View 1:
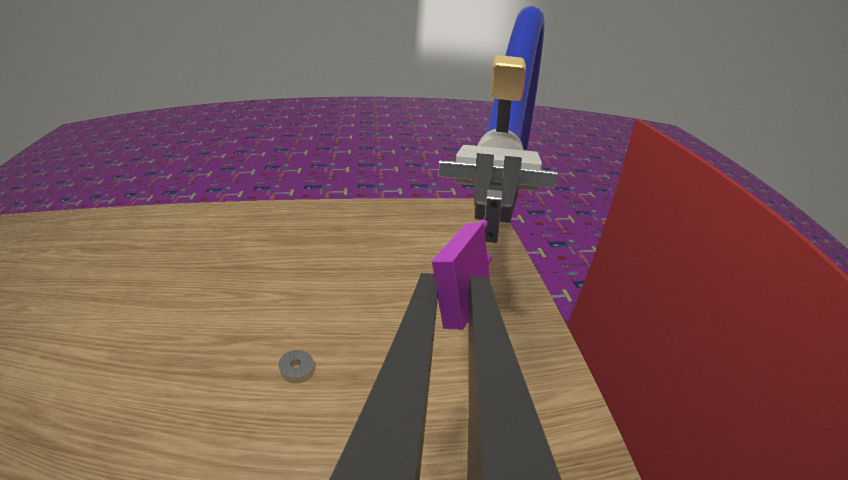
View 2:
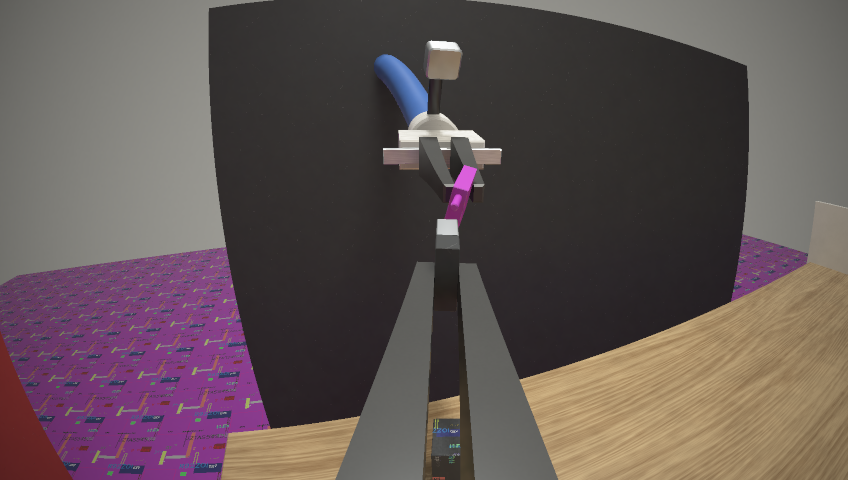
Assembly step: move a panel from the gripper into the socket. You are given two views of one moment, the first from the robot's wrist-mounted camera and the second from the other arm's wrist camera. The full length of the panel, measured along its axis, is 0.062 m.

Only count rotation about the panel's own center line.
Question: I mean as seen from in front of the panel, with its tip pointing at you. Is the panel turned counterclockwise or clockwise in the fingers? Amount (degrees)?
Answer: clockwise, 12 deg
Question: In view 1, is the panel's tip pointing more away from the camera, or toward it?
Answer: away
